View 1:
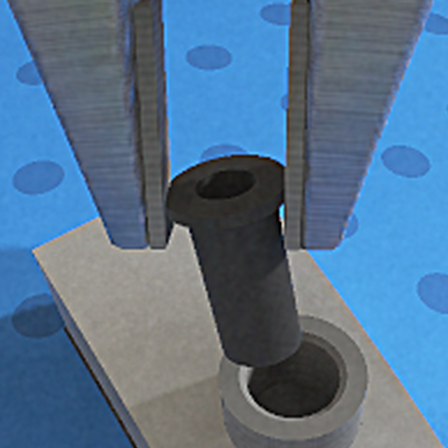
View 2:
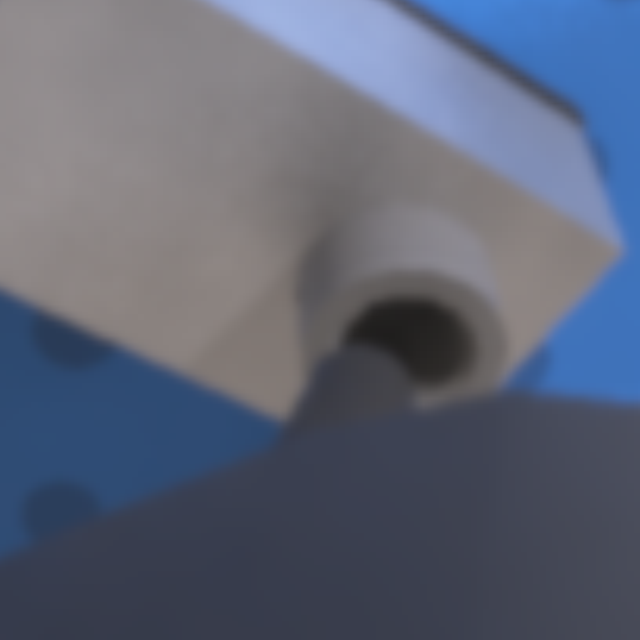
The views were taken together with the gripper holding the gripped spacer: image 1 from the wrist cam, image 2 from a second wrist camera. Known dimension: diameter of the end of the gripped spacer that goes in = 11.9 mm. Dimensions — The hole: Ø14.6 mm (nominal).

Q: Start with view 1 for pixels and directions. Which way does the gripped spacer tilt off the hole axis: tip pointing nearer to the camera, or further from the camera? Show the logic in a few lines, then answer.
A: If it were straight, the gripped spacer would be seen about 31° from end-on
It's seen about 50° from end-on
Its back end leans 50 - 31 = 19° further from the camera, so its tip points nearer to the camera
Answer: nearer
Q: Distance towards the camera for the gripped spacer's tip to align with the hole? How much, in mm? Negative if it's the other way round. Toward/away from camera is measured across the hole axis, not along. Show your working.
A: View 1: tip at (261,340), hole at (293,374)
View 2: tip at (361,395), hole at (404,355)
Let g be the gap along the axis, d the offset away from view 1's camera, and s the offset to the right in view 1
s ≈ -4.6 mm
In view 1 it looks 5.2 mm out along the axis: 0.48 g + 0.88 d + 0.03 s = 5.2
In view 2 it looks 3.5 mm out along the axis: 0.61 g - 0.75 d - 0.26 s = 3.5
Solving: g = 6.7 mm, d = 2.4 mm
Answer: 2.4
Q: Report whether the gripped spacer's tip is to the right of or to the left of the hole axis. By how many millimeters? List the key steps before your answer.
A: Tip at (261,340), hole at (293,374)
Gap along the axis ≈ 6.7 mm
Pushed straight in, it lands at (262,362)
Its miss has a component of 30.0 px to the left
Scale that way ≈ 6.51 px/mm
Offset = 30.0 / 6.51 = 4.6 mm
Answer: left, 4.6 mm
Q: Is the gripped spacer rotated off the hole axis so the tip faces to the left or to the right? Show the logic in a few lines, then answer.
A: Tip at (261,340)
20 mm back along its center line: (237,235)
If it were straight, that would be at (257,265)
The difference has a component of 20.5 px to the left
At about 7.76 px/mm, that's 20.5 / 7.76 = 2.6 mm
Its back end leans asin(2.6 / 20) = 7° that way, so its tip points to the right
Answer: right
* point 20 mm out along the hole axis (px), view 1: (294,306)
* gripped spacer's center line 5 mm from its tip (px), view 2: (352,417)
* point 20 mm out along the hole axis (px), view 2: (422,477)
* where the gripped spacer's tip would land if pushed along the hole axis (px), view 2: (357,357)
